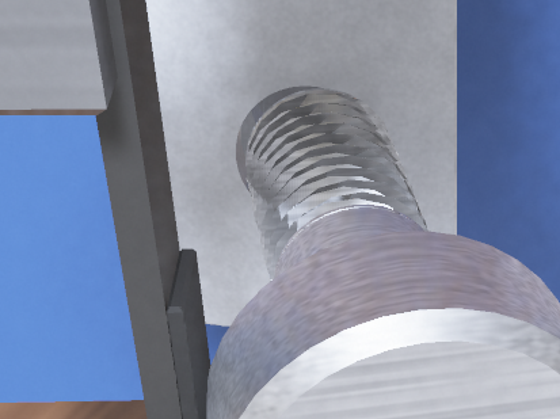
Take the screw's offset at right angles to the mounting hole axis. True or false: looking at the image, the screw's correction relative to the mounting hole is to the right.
False

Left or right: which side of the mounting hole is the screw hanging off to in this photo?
right

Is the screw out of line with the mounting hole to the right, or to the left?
right

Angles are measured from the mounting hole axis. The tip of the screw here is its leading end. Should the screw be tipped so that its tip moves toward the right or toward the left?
Its tip should move toward the right.

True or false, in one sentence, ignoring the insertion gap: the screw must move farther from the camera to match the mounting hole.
True, it must move farther from the camera.

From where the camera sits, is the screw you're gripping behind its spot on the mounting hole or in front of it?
In front

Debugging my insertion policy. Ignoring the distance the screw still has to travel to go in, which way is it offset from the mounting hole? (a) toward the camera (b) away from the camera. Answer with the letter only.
a
